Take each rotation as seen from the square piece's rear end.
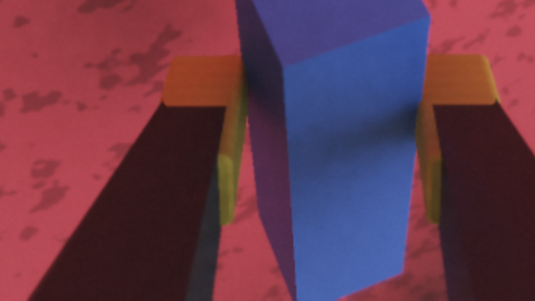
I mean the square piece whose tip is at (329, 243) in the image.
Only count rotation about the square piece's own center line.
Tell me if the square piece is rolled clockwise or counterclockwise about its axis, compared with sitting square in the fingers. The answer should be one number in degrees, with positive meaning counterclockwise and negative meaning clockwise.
22
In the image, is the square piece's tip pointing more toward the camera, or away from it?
away
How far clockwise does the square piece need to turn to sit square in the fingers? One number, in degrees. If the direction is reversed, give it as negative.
22
